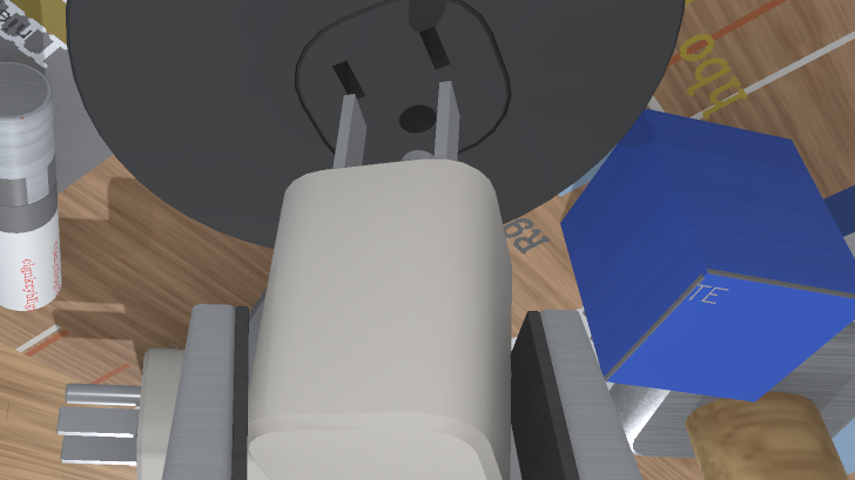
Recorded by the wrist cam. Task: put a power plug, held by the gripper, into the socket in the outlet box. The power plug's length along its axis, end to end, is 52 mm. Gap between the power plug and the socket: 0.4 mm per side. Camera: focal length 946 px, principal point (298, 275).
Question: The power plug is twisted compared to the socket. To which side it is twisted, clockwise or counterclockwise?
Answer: Clockwise

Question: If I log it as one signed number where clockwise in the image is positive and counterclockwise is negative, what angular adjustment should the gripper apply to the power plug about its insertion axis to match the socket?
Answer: -7°

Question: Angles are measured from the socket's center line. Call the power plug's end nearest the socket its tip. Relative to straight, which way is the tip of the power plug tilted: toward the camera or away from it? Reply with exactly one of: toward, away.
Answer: toward

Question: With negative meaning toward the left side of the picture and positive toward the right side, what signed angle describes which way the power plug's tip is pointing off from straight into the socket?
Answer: +10°

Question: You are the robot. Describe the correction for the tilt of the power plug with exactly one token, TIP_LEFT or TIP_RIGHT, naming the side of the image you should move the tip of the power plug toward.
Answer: TIP_LEFT
